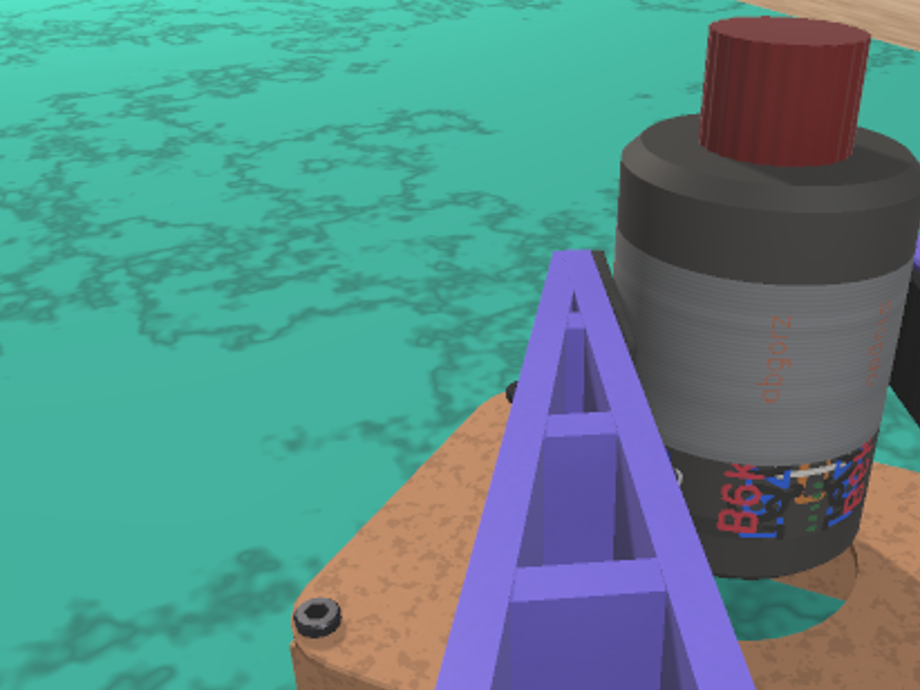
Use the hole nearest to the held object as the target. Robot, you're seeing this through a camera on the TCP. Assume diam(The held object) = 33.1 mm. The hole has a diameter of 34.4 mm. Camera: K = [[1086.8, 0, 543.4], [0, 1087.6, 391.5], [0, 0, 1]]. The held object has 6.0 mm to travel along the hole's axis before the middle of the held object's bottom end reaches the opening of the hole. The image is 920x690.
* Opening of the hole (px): [724, 547]
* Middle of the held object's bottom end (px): [727, 509]
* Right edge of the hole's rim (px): [858, 564]
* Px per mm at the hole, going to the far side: 4.8
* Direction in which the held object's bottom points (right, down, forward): [-0.03, 0.88, 0.48]
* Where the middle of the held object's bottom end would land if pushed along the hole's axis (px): [723, 545]
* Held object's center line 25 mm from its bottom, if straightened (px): [744, 340]

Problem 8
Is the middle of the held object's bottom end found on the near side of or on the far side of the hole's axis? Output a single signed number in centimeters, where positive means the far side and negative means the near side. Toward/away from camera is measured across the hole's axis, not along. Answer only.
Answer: 0.04

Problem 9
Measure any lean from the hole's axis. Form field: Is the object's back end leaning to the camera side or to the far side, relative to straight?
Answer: The back end leans 3.6° to the far side.

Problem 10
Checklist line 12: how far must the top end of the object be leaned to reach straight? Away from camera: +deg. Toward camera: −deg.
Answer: -3.6°
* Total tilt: 3.8 degrees
